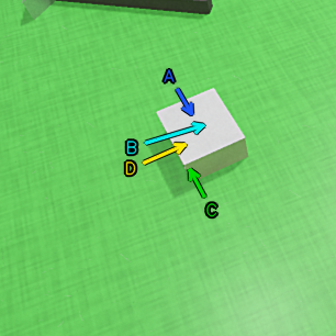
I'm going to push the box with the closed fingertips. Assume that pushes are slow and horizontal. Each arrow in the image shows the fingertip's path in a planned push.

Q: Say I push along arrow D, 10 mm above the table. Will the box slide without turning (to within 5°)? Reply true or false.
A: true
